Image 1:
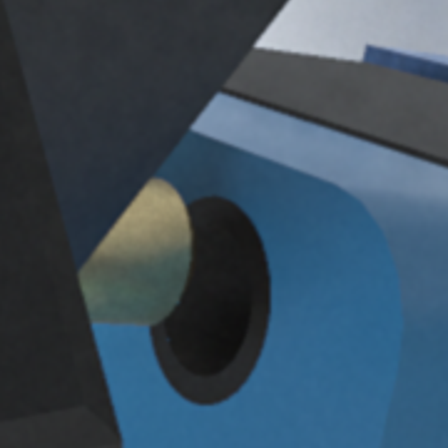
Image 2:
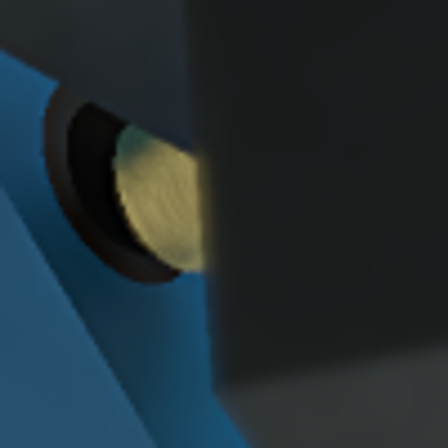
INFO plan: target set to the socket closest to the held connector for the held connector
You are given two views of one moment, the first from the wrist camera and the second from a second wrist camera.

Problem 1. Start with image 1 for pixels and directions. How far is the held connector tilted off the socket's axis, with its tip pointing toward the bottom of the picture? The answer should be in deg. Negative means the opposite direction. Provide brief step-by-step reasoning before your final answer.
Tip at [166, 253]
10 mm back along its center line: [43, 244]
If it were straight, that would be at [43, 244]
The difference has a component of 0.0 px toward the top of the picture
At about 14.67 px/mm, that's 0.0 / 14.67 = 0.0 mm
Its rear end leans asin(0.0 / 10) = 0° that way
=> 0
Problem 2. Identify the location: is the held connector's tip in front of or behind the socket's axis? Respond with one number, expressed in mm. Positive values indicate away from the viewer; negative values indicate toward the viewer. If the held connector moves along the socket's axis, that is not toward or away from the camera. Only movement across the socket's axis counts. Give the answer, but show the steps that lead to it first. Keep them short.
Image 1: tip at [166, 253], socket at [206, 300]
Image 2: tip at [153, 203], socket at [125, 176]
Let g be the gap along the axis, d the offset away from image 1's camera, and s the offset downward in image 1
s ≈ -3.2 mm
In image 1 it looks 3.0 mm out along the axis: 0.82 g + 0.58 d + 0.01 s = 3.0
In image 2 it looks 2.3 mm across the axis (down is positive): 0.94 d - 0.35 s = 2.3
Solving: g = 2.8 mm, d = 1.3 mm
=> 1.3
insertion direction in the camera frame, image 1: [0.90, 0.06, 0.44]
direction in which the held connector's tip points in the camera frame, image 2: [-0.86, 0.39, 0.33]
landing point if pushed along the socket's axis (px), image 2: [119, 218]
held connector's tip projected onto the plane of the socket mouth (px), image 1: [198, 255]
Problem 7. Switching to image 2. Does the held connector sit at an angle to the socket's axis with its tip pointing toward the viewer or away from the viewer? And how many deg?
0°
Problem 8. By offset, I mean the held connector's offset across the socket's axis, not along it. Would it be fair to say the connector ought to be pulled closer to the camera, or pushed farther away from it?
pushed
